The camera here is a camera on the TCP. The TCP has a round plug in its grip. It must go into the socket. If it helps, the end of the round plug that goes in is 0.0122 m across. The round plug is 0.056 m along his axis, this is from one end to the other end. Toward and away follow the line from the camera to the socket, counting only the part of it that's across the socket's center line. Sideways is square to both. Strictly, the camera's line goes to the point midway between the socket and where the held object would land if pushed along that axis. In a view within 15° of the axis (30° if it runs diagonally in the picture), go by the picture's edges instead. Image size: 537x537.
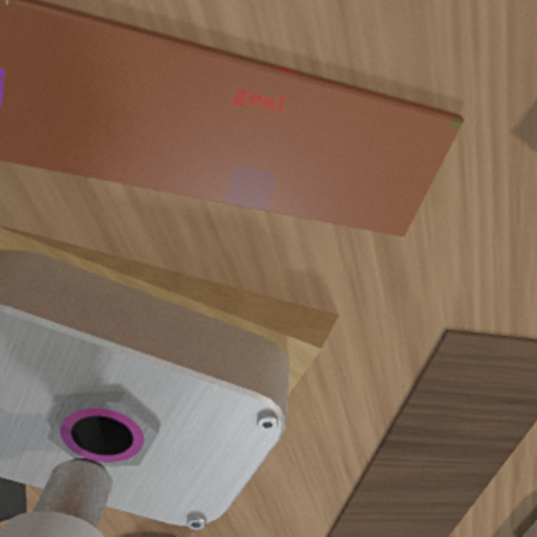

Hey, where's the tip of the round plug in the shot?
(86, 471)

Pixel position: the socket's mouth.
(102, 436)

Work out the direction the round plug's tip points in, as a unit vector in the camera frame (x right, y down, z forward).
[0.01, -0.49, 0.87]

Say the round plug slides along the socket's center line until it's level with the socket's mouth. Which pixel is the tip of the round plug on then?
(96, 444)

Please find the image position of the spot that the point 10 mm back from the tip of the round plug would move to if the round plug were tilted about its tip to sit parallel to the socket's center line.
(67, 519)

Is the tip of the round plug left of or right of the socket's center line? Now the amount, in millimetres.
1 mm left

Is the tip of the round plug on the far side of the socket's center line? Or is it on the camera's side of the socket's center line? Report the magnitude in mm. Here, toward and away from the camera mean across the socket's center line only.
3 mm to the far side

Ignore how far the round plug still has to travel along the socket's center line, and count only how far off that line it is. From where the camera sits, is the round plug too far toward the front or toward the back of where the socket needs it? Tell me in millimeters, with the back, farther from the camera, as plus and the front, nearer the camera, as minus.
+3 mm
